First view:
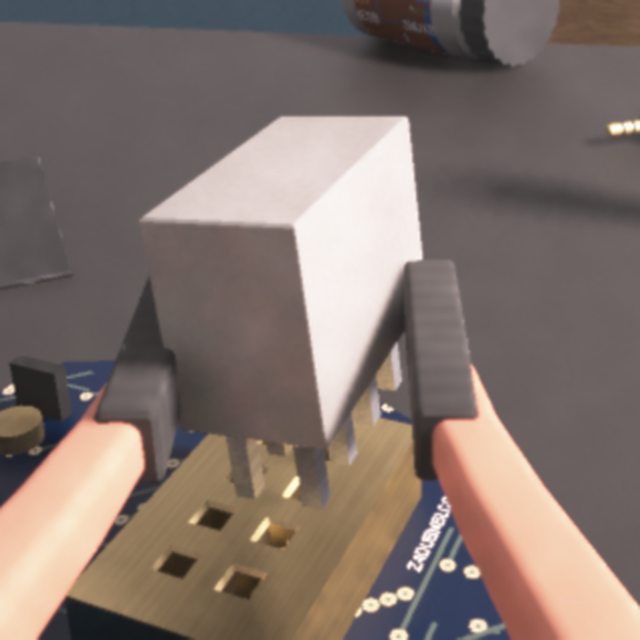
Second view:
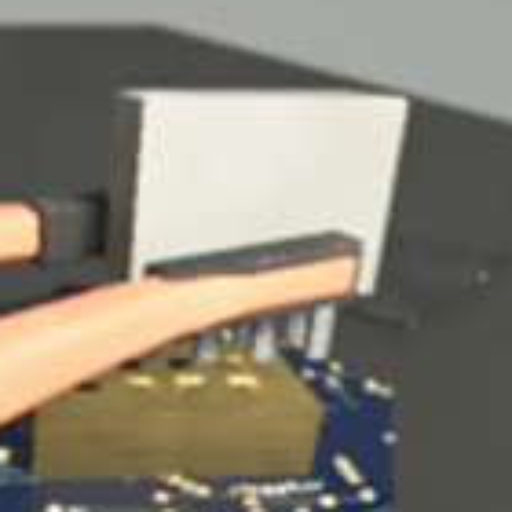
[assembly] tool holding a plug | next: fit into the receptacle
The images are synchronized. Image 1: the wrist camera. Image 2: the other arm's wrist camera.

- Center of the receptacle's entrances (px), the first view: (260, 502)
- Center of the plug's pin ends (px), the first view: (325, 434)
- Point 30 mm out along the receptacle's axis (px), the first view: (243, 275)
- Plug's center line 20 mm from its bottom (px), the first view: (303, 283)
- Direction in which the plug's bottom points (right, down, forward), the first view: [0.12, 0.94, 0.32]
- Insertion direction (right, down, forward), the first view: [0.03, 0.93, 0.36]
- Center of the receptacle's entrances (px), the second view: (161, 373)
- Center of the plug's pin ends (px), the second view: (222, 349)
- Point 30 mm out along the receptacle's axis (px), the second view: (185, 174)
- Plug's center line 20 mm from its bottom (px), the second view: (239, 209)
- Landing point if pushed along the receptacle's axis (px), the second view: (216, 387)
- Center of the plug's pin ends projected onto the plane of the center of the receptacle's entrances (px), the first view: (327, 476)
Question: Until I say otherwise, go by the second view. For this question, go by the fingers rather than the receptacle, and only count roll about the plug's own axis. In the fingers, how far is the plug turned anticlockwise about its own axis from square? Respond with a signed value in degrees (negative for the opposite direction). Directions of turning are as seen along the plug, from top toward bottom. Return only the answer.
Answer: -20.6
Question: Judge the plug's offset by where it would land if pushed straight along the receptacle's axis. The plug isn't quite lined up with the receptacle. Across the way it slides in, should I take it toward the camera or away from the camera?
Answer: away
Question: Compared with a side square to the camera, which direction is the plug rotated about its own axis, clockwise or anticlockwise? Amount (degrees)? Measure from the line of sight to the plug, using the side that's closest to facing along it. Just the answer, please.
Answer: 20.0 deg anticlockwise
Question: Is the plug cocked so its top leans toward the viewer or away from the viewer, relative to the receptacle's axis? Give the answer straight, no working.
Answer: Away
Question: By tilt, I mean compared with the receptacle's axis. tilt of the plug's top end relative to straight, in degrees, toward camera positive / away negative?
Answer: -5.2°
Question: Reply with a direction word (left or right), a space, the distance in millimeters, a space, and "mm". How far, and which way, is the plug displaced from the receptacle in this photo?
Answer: right 8.4 mm
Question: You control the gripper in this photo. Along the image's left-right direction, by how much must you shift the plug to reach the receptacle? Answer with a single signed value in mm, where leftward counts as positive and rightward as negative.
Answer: +8.4 mm
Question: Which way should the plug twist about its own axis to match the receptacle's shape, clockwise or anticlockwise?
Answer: Clockwise
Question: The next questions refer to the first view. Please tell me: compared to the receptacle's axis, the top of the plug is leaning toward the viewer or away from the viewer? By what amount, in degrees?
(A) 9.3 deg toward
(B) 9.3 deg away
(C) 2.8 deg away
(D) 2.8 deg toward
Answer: C
